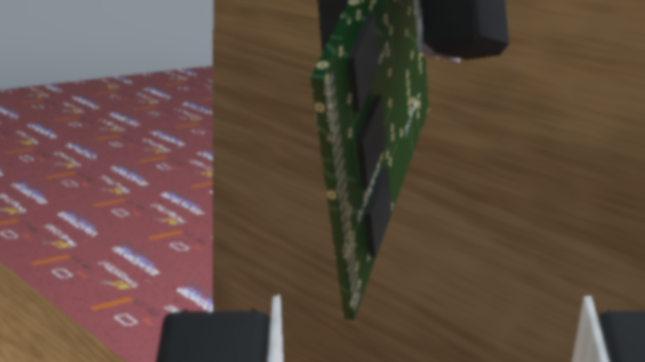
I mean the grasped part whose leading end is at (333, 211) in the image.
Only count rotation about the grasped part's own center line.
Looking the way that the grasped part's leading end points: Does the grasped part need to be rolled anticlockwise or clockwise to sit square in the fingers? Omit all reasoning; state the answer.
clockwise
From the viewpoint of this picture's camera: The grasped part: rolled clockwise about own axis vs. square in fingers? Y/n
yes
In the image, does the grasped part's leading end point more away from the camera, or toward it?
toward
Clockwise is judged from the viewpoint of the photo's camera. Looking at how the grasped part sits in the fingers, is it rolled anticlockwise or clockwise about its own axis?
clockwise
